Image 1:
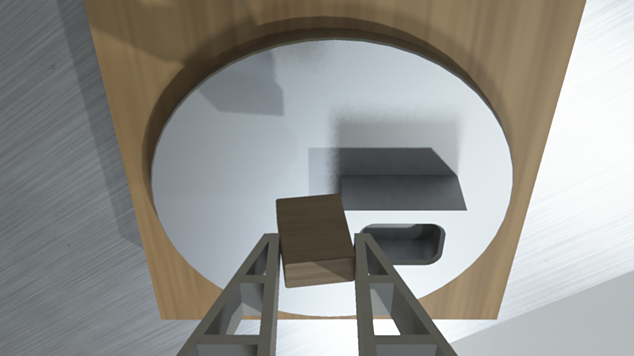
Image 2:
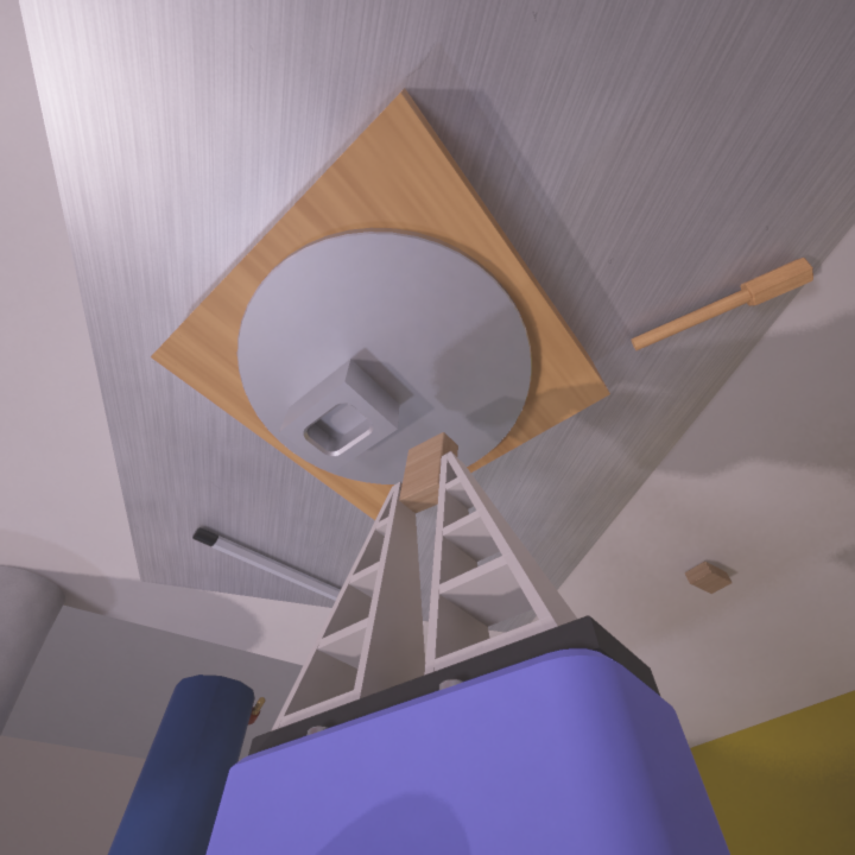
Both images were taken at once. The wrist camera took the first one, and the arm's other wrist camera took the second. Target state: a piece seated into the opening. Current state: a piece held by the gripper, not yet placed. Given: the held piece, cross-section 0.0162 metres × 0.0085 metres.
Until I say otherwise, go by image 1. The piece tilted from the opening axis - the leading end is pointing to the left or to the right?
left
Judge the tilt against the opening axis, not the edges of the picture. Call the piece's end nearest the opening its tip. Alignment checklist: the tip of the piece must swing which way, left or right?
right
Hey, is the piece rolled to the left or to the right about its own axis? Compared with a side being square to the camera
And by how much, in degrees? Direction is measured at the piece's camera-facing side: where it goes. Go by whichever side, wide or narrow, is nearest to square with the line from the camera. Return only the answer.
right, 8°
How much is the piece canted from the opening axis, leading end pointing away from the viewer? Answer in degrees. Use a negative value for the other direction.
-1
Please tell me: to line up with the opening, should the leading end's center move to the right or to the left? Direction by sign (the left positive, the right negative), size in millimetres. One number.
-24.1
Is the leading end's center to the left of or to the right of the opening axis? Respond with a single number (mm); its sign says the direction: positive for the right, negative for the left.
-24.1
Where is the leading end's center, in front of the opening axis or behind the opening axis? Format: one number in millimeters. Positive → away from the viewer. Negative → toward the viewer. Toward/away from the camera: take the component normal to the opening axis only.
-24.5
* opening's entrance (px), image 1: [400, 245]
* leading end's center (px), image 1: [308, 208]
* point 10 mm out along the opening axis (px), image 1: [404, 270]
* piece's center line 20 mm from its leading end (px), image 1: [319, 265]
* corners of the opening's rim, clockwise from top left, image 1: [363, 226], [443, 226], [436, 262], [360, 262]
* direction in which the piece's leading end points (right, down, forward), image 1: [-0.14, -0.62, 0.77]
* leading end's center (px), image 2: [433, 447]
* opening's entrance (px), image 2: [338, 430]
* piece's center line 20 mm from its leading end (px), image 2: [427, 493]
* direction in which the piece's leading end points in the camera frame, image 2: [0.11, -0.69, 0.72]
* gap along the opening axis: 9.0 mm
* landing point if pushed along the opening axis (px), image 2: [433, 431]
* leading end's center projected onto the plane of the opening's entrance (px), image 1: [308, 185]
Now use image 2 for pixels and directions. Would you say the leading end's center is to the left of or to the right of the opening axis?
right
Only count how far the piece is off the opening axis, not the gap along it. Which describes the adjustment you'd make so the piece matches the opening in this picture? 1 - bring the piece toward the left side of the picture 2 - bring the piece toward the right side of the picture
1
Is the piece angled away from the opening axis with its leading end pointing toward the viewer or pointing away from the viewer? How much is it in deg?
toward, 6°
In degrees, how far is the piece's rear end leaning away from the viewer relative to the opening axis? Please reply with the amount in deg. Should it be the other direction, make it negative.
6
